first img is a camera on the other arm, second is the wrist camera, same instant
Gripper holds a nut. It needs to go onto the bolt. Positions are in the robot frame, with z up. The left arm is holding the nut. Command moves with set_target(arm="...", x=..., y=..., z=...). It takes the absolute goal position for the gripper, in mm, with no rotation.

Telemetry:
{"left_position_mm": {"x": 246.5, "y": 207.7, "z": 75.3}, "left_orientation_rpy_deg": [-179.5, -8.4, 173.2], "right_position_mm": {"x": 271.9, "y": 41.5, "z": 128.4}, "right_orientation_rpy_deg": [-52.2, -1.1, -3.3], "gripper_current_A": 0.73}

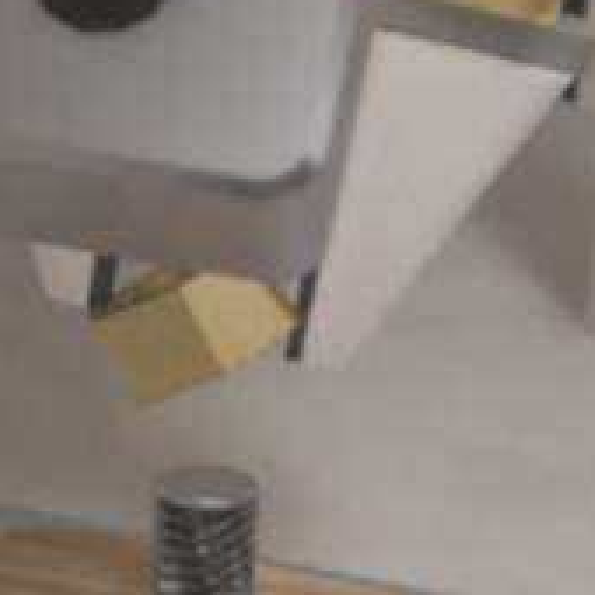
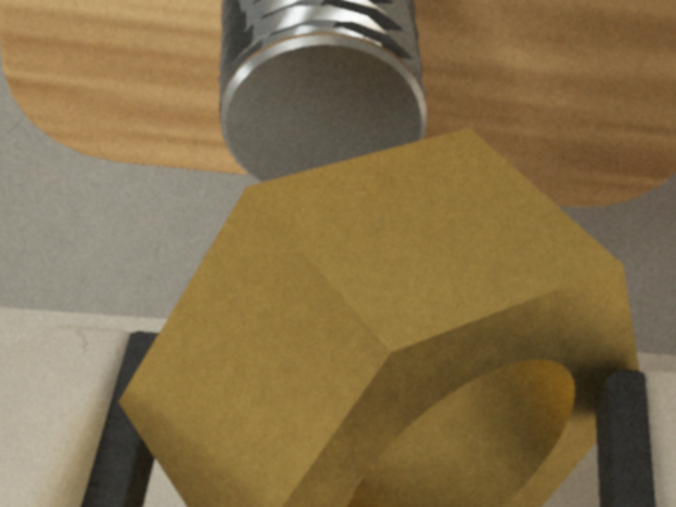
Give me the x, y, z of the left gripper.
{"x": 246.5, "y": 207.7, "z": 75.3}
